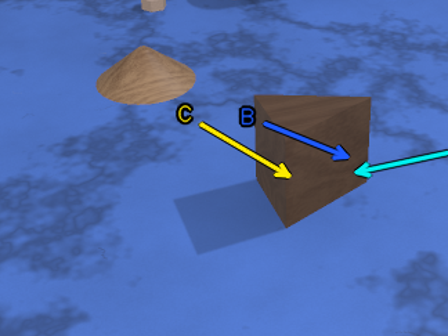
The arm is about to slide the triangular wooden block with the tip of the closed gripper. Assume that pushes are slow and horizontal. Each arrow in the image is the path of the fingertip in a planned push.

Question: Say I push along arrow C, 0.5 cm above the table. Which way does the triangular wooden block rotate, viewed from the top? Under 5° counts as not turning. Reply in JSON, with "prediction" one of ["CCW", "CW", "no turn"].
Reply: {"prediction": "CCW"}
